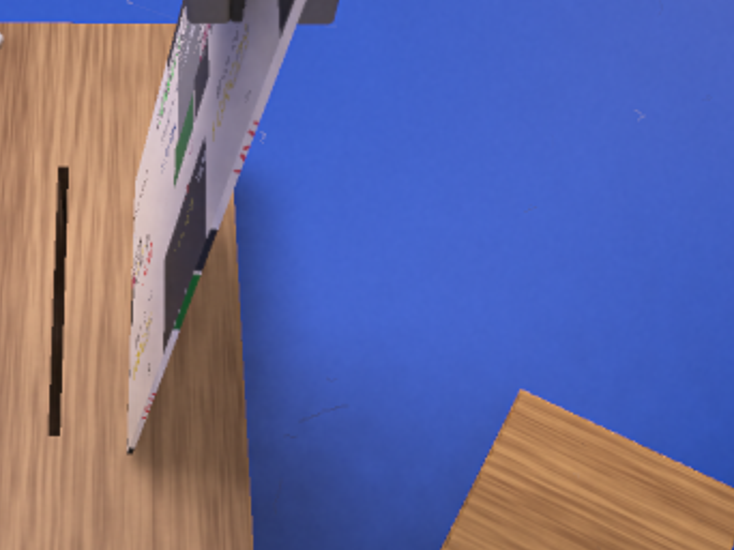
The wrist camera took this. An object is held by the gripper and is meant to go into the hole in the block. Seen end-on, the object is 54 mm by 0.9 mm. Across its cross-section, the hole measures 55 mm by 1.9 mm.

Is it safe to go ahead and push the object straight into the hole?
Not yet. Swing the object's top 11° left, pivoting on its tip. Shift the object 12.1 mm left and 6.0 mm away from the camera. Then guide it straight in.
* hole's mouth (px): (59, 292)
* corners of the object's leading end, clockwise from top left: (134, 189), (139, 190), (132, 447), (126, 446)
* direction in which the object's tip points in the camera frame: [-0.21, 0.44, 0.87]
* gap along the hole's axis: 2.0 mm
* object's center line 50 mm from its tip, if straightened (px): (128, 73)
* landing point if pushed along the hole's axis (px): (133, 317)
